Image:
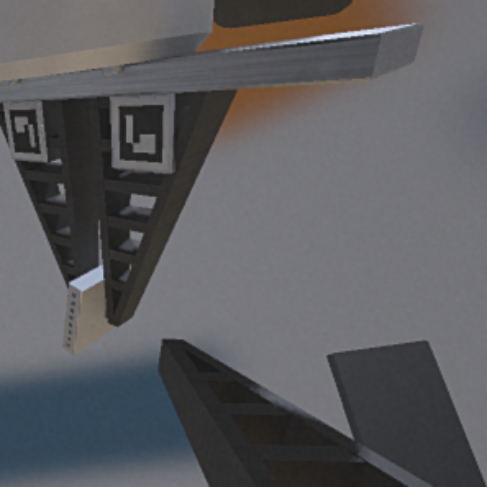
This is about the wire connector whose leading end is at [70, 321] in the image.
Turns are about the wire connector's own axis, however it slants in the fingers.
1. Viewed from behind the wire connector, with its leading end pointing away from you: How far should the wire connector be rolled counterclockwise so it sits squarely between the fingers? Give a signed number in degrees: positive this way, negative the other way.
-13.5
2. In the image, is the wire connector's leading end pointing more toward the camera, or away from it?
toward
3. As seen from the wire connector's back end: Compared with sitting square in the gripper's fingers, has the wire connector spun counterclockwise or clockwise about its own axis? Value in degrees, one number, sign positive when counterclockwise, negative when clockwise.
13.5
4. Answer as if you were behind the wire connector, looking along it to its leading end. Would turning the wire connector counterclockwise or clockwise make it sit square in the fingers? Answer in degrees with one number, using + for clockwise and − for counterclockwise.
13.5
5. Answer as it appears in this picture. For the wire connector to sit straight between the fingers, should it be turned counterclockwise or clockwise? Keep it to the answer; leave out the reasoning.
counterclockwise
